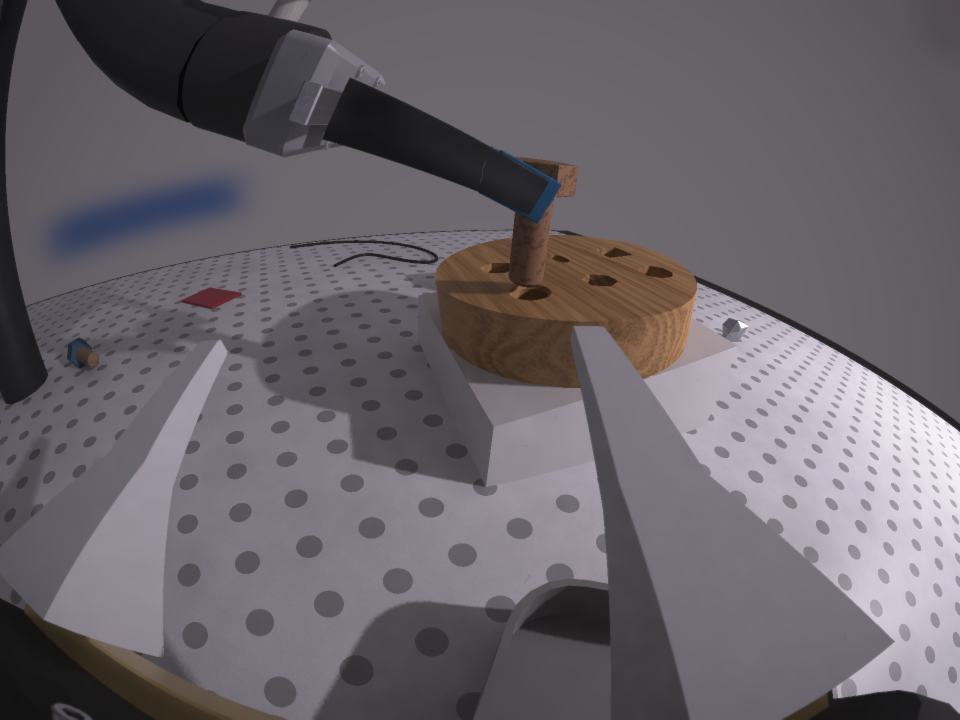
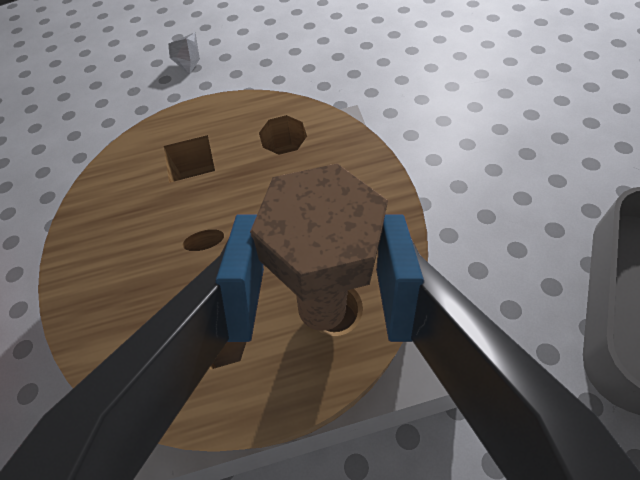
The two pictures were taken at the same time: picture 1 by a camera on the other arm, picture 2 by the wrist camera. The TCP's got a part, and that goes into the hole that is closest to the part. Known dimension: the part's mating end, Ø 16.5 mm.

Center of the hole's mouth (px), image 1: (530, 292)
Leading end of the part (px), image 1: (525, 282)
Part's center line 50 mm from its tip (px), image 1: (537, 178)
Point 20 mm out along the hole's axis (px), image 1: (529, 251)
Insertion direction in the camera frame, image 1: [0.06, 0.85, 0.52]
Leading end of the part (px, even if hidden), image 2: (321, 310)
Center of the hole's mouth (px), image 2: (334, 307)
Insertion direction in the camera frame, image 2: [0.05, 0.42, 0.91]
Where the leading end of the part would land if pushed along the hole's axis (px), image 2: (322, 312)
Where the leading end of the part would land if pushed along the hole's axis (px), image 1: (525, 288)

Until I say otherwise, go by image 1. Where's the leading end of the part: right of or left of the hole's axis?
Left

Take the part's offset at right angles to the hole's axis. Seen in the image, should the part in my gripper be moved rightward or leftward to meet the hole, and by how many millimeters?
Rightward, 2.5 mm

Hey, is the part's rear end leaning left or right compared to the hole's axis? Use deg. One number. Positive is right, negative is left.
7

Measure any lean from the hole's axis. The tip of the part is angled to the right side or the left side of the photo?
It is angled to the left side.

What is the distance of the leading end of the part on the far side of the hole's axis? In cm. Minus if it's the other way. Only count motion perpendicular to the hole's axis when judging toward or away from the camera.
0.40

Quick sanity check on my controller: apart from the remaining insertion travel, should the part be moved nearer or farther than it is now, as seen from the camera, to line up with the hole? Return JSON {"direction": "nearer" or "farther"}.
{"direction": "nearer"}

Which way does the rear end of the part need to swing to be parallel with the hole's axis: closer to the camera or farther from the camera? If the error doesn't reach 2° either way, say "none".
none

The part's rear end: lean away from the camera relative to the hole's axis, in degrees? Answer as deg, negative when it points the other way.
-1

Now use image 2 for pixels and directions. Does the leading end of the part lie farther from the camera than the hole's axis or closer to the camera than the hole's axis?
Closer

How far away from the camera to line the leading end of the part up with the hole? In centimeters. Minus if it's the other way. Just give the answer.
0.13
